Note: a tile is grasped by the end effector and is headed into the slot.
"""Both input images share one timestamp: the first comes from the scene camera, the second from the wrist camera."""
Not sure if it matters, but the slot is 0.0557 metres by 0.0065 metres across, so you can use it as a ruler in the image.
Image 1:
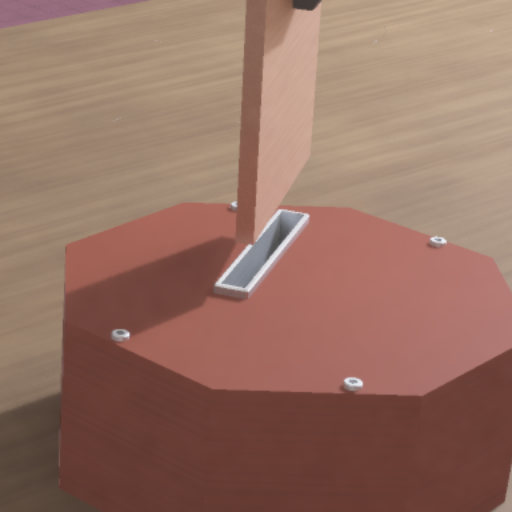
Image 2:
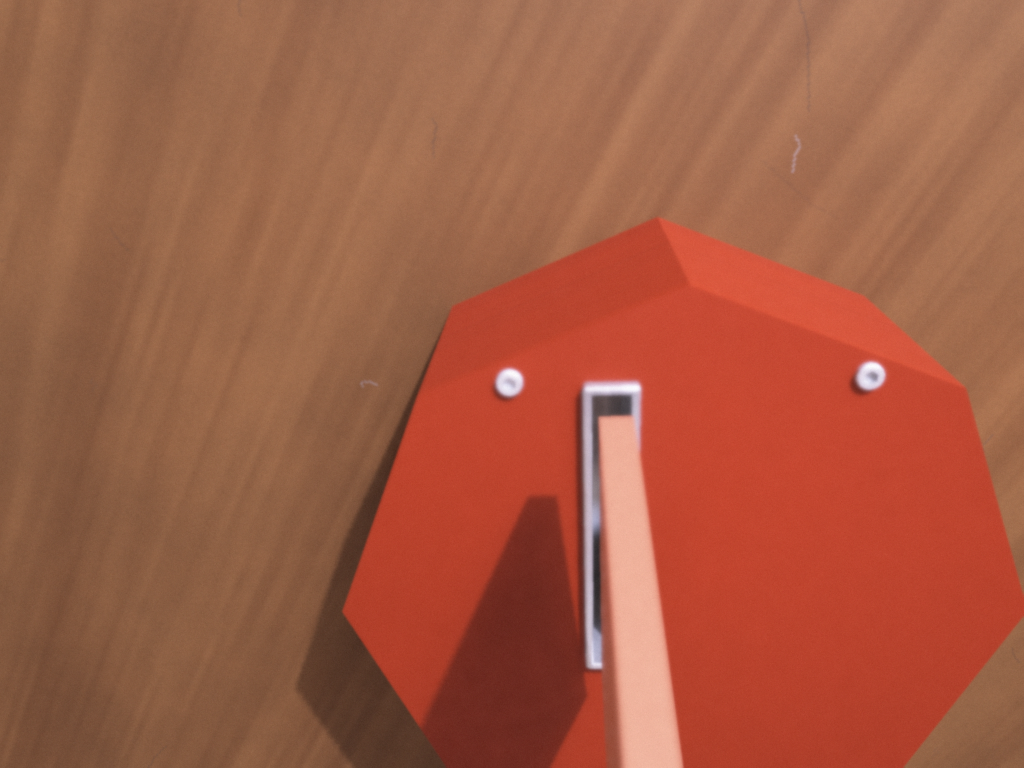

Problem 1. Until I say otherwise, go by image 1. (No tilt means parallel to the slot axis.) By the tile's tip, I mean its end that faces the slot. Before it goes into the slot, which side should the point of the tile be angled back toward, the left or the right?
It should be angled back toward the left.
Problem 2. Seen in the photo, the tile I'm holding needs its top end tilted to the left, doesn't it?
No
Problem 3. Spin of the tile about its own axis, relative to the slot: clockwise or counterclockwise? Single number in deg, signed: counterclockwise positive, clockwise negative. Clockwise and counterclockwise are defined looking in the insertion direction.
1
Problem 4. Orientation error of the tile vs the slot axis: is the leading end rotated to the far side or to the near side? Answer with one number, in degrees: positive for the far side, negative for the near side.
7
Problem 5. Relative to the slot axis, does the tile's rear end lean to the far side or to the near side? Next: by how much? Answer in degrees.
near side, 7 degrees
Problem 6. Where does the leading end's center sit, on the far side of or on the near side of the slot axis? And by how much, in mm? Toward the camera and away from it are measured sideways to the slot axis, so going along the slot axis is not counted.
far side, 5.0 mm
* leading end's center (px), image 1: (274, 197)
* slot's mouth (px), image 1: (264, 247)
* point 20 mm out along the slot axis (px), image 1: (270, 177)
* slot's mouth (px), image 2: (611, 540)
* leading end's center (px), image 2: (616, 558)
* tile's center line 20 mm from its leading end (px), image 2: (624, 661)
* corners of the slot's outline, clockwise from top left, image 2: (591, 396), (632, 395), (628, 664), (593, 664)
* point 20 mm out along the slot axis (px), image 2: (618, 617)
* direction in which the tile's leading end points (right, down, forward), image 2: [0.05, -0.51, 0.86]
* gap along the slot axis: 12.5 mm
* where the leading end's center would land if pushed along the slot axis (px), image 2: (611, 515)
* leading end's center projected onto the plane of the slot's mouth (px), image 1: (270, 240)
